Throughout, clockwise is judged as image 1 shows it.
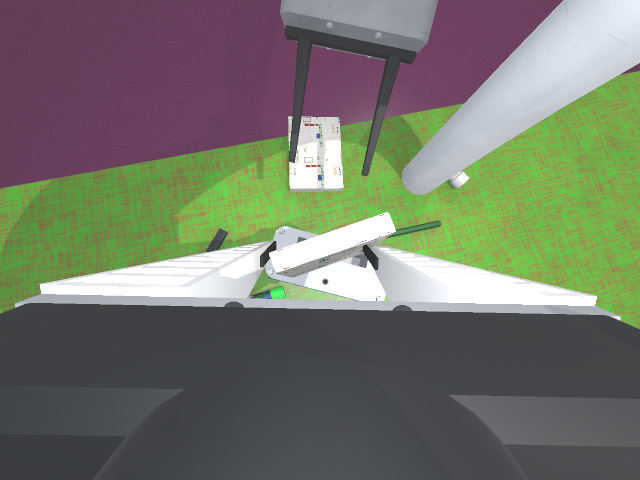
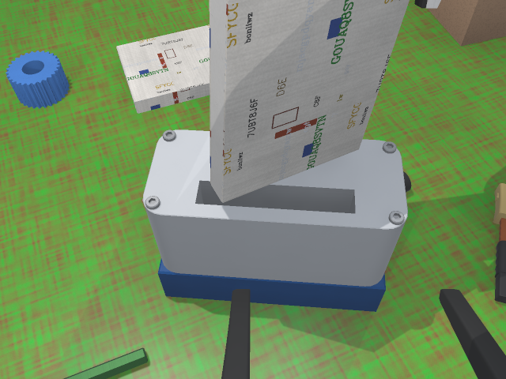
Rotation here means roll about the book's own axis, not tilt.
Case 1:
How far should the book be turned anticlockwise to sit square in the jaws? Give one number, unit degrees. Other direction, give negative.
-20.5
